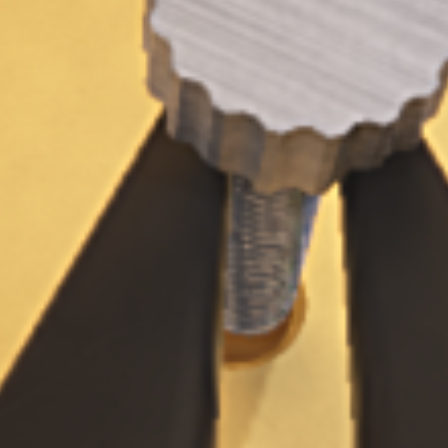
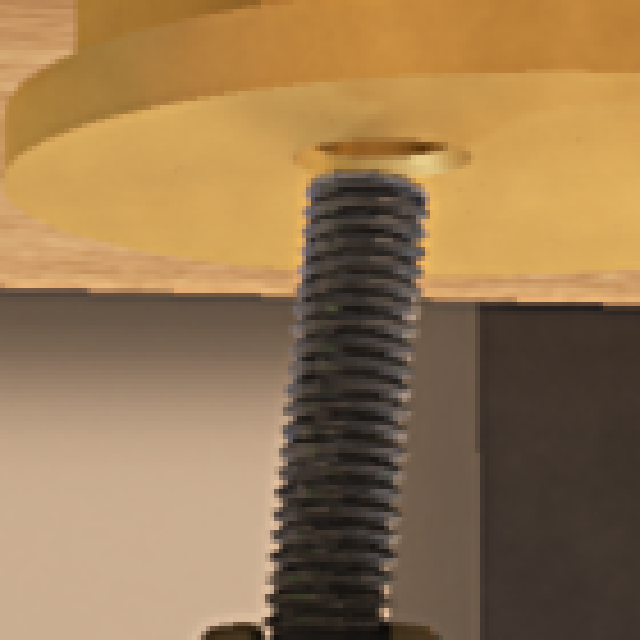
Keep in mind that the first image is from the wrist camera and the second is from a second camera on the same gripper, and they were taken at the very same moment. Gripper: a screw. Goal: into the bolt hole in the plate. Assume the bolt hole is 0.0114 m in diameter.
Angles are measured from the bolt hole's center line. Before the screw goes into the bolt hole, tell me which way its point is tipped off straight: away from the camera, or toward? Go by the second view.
Away
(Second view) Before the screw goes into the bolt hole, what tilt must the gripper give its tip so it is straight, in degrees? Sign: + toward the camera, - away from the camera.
+7°
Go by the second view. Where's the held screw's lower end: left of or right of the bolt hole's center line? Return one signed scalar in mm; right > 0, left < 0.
-1.1
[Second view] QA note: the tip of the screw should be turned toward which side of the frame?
Left
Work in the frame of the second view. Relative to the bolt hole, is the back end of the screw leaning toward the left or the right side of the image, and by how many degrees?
Toward the left side, 5 degrees
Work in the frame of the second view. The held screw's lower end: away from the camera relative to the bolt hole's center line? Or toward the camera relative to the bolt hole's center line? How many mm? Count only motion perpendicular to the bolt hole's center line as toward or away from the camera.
Away, 0.4 mm
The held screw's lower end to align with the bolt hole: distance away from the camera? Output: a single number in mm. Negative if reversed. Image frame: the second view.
-0.4
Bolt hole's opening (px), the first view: (236, 303)
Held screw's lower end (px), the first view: (246, 288)
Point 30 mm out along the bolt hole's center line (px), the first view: (229, 132)
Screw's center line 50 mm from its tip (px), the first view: (298, 35)
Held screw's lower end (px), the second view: (368, 188)
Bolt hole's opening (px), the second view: (382, 159)
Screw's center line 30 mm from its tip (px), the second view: (332, 567)
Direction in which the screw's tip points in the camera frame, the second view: [0.10, -0.96, 0.26]
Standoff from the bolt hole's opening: 2.2 mm
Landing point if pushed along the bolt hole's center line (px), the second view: (368, 161)
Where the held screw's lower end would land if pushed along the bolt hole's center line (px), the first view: (246, 299)
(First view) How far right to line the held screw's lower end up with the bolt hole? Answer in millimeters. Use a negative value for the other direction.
-1.1
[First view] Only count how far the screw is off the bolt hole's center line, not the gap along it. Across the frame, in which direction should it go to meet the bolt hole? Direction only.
left
